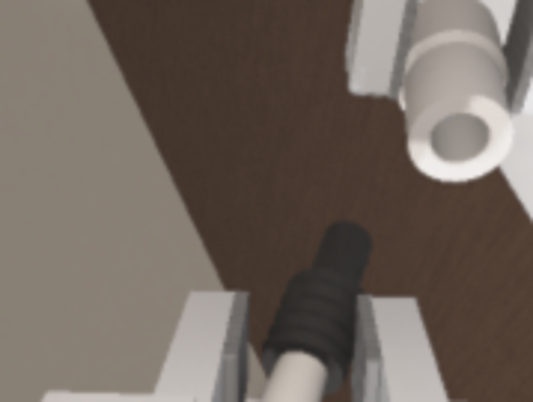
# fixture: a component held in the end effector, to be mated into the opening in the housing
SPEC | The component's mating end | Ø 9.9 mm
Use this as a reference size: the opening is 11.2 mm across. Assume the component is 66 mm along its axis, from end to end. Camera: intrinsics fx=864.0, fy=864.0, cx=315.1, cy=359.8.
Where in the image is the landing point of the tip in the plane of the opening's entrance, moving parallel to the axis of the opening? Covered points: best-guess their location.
x=347, y=202

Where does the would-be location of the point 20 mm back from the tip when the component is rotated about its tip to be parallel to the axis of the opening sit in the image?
x=350, y=315

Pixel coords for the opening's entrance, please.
x=460, y=139

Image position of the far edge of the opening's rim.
x=460, y=163

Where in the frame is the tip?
x=348, y=239

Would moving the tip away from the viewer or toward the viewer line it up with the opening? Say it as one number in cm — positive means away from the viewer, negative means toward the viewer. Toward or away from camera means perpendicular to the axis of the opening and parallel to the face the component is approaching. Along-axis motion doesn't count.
-1.2

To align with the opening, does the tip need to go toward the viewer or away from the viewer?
Toward

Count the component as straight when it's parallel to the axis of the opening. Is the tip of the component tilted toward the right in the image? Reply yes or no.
yes

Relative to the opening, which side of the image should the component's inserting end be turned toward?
Left

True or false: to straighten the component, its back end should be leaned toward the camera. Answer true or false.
false

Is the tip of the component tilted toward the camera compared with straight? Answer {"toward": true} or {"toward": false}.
{"toward": false}

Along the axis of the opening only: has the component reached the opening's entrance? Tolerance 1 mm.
No
